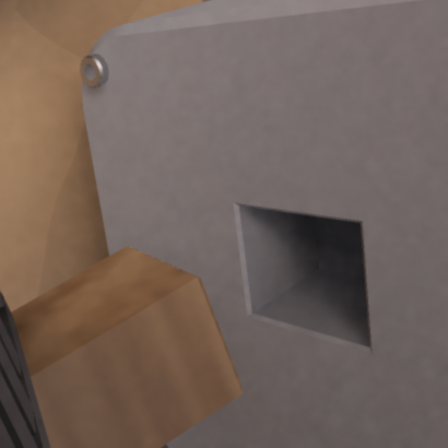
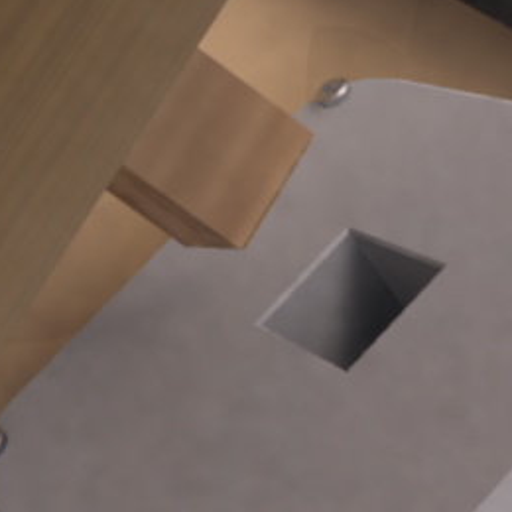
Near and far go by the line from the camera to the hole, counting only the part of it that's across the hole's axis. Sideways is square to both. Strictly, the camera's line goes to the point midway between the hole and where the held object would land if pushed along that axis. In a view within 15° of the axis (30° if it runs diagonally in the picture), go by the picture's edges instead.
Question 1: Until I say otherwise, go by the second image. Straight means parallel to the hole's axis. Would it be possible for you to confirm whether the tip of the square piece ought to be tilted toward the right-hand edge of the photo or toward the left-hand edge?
It ought to be tilted toward the left-hand edge.
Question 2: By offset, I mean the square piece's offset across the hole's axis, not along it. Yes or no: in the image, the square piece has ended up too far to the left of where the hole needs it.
Yes
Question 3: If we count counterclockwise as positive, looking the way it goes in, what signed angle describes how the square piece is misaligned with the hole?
5°
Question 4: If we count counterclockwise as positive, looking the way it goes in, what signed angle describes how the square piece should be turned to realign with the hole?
-5°
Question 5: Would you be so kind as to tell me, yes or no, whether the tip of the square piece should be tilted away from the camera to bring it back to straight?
Yes
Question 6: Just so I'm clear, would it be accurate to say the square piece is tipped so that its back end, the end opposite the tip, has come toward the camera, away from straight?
No
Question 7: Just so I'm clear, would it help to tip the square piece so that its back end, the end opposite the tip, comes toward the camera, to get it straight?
Yes
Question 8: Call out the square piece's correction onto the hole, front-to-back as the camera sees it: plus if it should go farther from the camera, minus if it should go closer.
-5 mm
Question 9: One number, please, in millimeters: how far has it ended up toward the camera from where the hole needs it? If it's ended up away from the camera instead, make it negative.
-5 mm
